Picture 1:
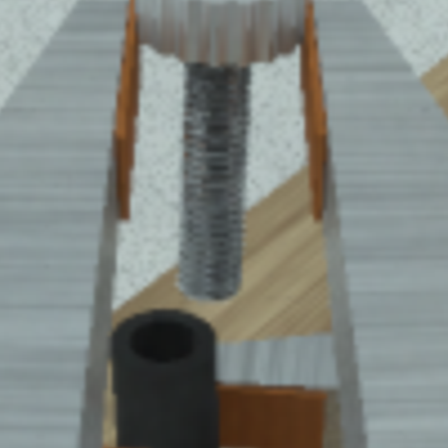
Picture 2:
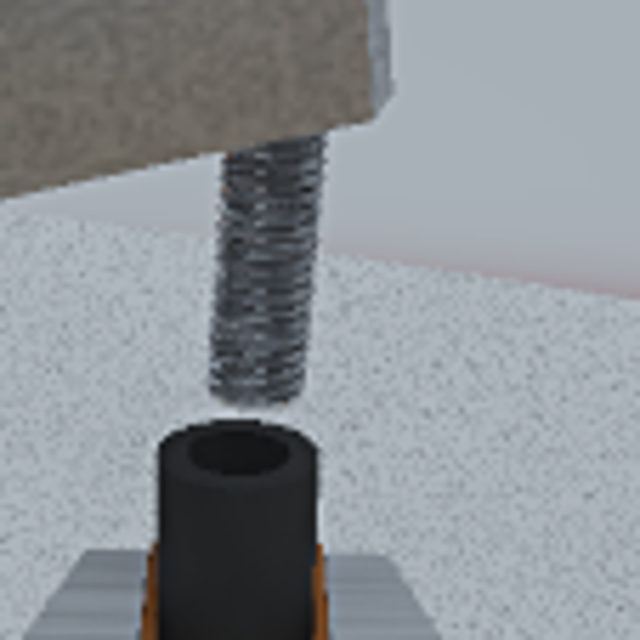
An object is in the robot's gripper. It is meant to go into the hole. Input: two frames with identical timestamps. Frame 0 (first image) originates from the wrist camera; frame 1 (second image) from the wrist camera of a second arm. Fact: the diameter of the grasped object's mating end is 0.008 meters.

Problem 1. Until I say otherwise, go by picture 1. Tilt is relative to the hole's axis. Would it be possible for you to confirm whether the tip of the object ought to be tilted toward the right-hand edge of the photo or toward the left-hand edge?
It ought to be tilted toward the right-hand edge.
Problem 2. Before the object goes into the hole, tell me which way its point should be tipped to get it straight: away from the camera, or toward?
Away
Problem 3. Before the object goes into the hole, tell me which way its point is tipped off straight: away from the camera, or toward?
Toward
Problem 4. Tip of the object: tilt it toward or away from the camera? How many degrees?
Away, 3°
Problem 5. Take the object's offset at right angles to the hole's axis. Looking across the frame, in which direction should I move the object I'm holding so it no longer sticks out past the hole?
To the left.
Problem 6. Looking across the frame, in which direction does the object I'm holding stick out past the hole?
To the right.
